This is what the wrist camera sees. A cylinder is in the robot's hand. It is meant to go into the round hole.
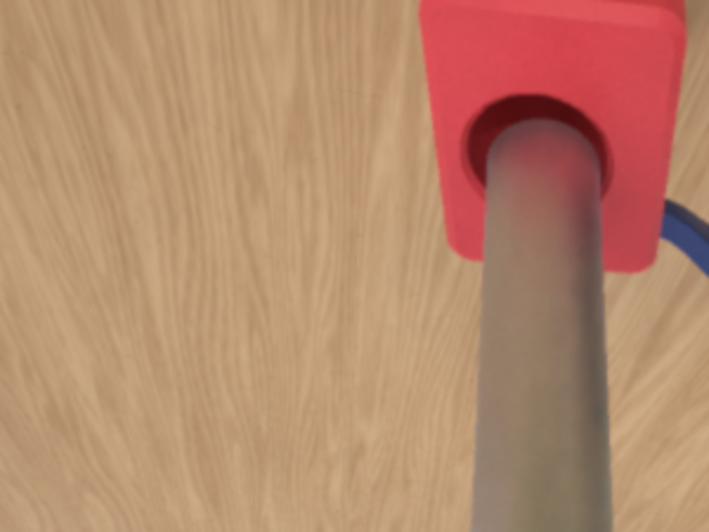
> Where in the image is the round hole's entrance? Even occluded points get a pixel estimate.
(537, 162)
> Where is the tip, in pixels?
(543, 169)
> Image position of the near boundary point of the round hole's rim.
(542, 100)
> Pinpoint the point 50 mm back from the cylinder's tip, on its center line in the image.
(543, 393)
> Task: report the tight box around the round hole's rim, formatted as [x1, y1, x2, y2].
[466, 98, 607, 218]
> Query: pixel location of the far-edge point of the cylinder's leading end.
(540, 213)
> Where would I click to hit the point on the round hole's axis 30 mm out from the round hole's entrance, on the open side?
(526, 288)
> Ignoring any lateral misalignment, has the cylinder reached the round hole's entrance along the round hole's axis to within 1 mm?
yes
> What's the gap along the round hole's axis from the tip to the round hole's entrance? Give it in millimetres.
0.6 mm
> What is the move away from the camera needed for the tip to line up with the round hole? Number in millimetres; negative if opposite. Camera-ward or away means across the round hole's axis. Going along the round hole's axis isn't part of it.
-0.6
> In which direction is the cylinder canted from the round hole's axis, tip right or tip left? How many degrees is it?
left, 3°
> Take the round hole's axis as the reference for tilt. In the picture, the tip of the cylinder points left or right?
left
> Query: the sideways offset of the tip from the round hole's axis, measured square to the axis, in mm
1.4 mm
